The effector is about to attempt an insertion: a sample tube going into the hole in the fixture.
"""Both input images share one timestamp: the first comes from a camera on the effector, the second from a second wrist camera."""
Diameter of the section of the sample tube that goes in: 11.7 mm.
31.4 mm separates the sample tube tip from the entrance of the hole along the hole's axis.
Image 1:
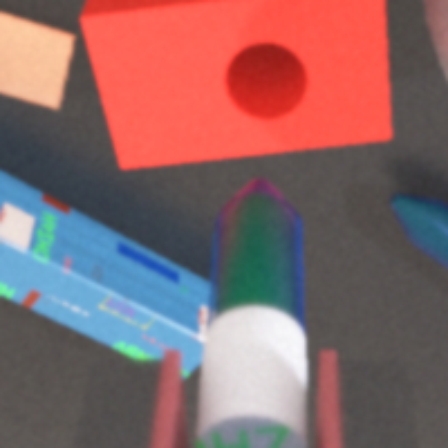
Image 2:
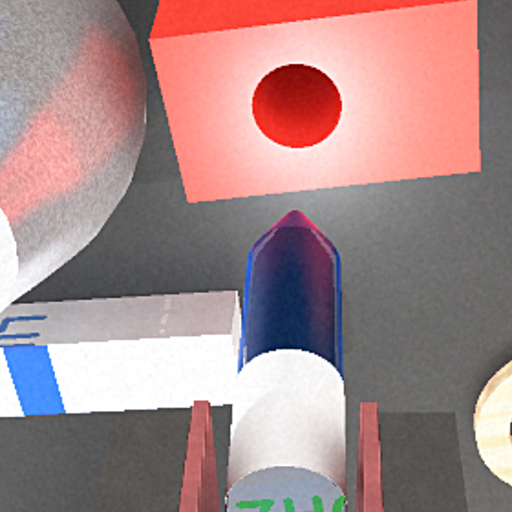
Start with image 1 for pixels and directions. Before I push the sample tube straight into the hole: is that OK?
Yes. It's lined up and straight, so guide it straight in.

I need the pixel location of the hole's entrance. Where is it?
(266, 82)

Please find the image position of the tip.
(260, 187)

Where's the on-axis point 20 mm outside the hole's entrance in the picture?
(264, 145)

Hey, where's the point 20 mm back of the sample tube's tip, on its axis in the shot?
(257, 273)

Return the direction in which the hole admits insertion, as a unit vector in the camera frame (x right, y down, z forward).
[0.01, -0.70, 0.72]

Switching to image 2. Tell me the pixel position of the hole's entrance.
(296, 107)

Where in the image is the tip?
(295, 220)

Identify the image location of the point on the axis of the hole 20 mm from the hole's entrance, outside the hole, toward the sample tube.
(294, 175)

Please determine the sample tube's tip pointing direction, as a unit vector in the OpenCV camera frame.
[0.01, -0.70, 0.72]

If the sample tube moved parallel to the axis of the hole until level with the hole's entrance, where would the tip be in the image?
(299, 107)

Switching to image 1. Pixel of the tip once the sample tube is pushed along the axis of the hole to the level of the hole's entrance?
(263, 81)
